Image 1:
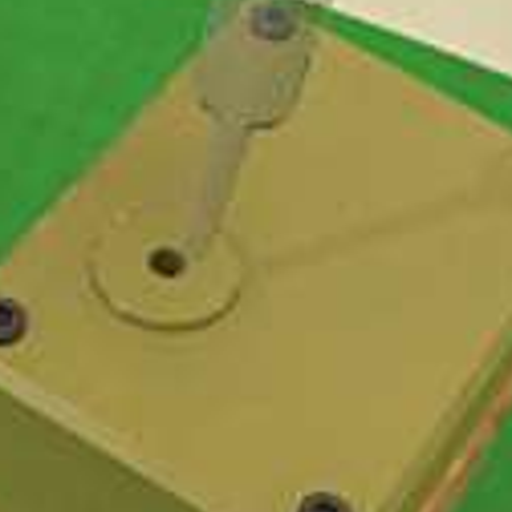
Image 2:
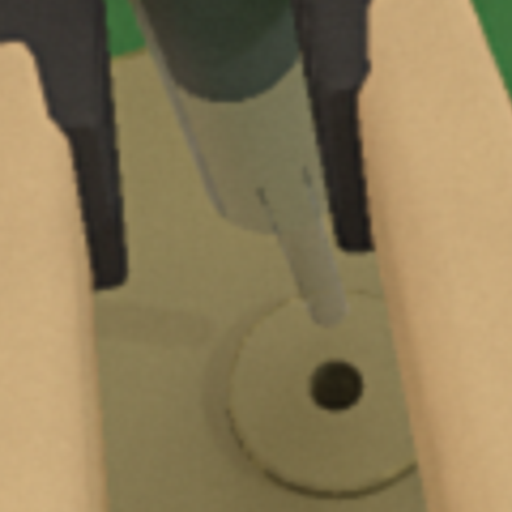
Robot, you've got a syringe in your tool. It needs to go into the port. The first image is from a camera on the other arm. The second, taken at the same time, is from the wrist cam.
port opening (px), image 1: (167, 262)
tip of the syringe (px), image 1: (196, 250)
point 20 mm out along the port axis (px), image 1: (189, 142)
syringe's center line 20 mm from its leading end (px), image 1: (237, 115)
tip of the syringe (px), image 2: (328, 309)
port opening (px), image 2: (336, 385)
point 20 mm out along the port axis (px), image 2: (325, 264)
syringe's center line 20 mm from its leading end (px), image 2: (284, 186)
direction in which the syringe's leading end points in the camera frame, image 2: [0.17, 0.56, 0.81]
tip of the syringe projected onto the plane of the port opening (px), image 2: (331, 343)
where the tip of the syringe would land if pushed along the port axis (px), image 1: (189, 282)
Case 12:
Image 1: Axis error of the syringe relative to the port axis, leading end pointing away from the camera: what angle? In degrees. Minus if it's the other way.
-5
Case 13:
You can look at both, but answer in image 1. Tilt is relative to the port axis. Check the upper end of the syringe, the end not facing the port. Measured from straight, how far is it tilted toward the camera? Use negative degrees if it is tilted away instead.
-5°
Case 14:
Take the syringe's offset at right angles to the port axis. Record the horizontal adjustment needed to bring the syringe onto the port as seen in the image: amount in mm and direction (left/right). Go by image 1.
3 mm left
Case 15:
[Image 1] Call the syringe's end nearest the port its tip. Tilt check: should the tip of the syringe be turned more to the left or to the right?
right
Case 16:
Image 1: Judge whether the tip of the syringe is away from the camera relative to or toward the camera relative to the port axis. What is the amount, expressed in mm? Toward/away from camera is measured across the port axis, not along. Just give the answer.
toward, 2 mm
